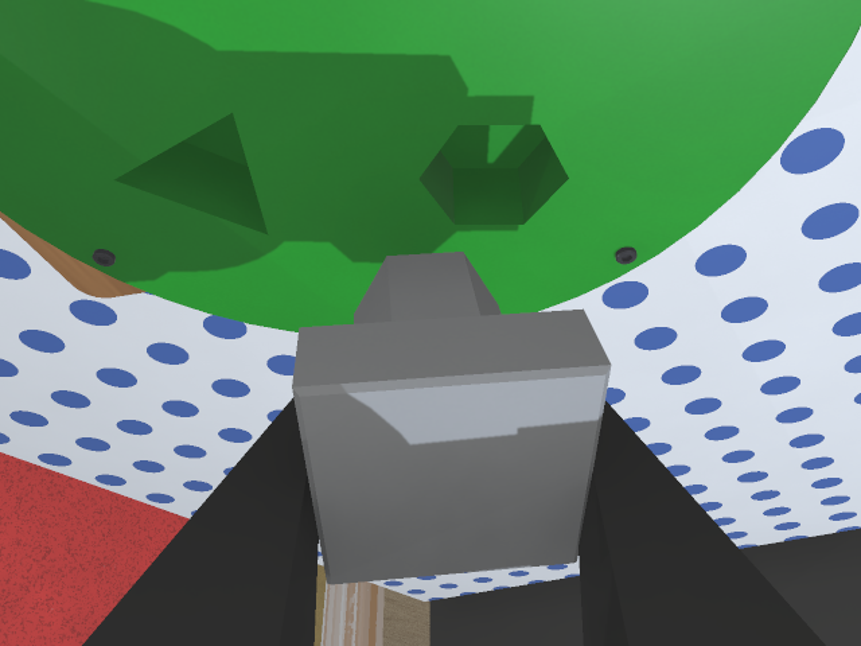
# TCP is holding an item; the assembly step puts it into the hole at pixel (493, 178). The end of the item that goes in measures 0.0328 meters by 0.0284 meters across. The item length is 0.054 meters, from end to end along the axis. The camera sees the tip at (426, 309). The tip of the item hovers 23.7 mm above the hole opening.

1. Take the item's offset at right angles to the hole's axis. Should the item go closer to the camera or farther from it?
Closer

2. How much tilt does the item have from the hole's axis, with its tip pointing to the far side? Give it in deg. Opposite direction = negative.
20

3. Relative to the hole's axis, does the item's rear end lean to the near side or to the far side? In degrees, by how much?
Near side, 20°

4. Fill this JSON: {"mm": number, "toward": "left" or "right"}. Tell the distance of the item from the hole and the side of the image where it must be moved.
{"mm": 16.2, "toward": "right"}

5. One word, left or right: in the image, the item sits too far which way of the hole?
left

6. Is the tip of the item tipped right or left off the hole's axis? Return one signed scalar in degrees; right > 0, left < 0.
-6

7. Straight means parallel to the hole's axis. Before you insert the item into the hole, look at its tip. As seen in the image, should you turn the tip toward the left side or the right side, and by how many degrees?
The right side, 6 degrees
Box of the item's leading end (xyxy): [357, 252, 494, 361]
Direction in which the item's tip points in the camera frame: [-0.09, -0.58, 0.81]
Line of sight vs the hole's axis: 43°
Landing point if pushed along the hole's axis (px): (426, 232)
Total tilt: 21°
